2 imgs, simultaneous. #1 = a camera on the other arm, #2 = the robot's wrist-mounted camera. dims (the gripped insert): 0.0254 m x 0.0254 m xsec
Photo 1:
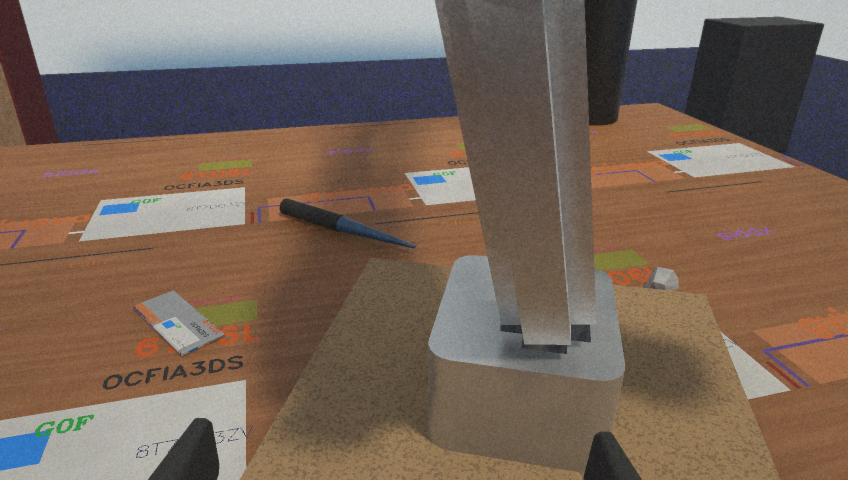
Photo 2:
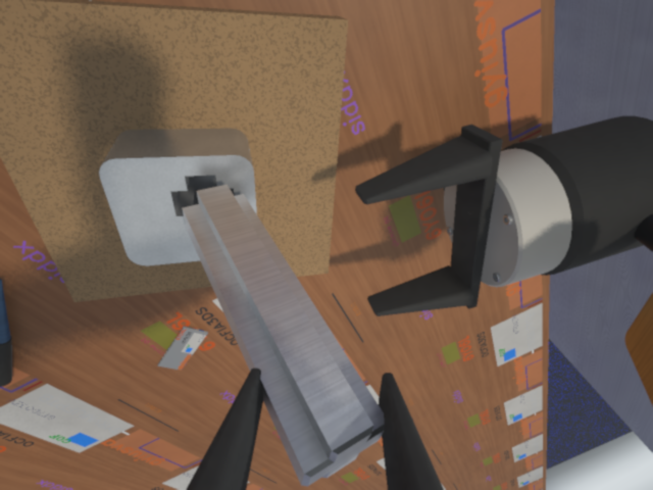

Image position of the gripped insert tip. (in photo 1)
(548,310)
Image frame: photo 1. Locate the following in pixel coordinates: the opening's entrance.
(545,324)
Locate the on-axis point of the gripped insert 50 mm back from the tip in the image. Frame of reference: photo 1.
(531,167)
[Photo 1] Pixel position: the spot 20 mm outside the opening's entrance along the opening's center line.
(552,265)
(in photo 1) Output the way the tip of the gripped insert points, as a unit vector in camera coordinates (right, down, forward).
[0.21, 0.73, 0.65]
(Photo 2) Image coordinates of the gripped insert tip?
(214,210)
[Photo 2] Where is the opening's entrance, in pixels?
(204,202)
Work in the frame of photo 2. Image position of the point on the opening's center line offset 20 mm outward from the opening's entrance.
(203,227)
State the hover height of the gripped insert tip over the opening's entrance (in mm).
7.8 mm
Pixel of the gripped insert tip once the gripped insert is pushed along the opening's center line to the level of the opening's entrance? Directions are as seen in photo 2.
(214,201)
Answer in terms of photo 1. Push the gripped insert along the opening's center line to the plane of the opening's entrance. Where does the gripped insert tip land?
(545,332)
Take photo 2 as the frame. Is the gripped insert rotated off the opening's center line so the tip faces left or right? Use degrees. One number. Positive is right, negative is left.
-18
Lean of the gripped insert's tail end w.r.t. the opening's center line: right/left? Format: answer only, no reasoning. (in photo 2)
Right
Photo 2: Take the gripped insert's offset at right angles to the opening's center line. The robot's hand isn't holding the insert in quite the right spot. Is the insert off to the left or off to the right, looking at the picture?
It's off to the right.
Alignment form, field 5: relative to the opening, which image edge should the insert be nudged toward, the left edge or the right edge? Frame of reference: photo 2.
Left edge
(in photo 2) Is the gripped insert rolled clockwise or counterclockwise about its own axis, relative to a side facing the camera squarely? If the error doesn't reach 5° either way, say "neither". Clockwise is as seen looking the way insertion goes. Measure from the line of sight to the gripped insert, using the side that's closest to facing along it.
Clockwise
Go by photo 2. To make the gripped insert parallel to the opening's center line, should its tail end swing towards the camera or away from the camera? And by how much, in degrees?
Towards, 7°
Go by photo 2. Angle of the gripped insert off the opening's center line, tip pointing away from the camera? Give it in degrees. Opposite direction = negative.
-7
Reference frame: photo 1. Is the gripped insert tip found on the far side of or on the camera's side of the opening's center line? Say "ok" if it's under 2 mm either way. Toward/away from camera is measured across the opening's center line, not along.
Camera's side
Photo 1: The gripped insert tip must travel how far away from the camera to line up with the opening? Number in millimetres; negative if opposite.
4.1
